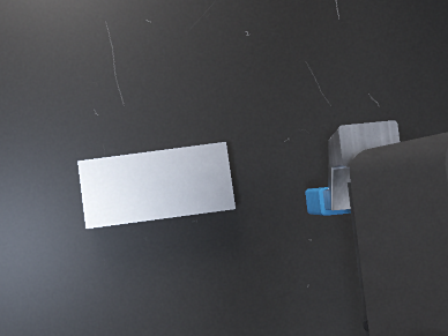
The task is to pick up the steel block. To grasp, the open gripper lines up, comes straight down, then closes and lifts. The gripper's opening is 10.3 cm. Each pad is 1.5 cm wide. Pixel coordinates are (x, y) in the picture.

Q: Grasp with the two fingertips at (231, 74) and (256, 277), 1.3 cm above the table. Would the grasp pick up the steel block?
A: No
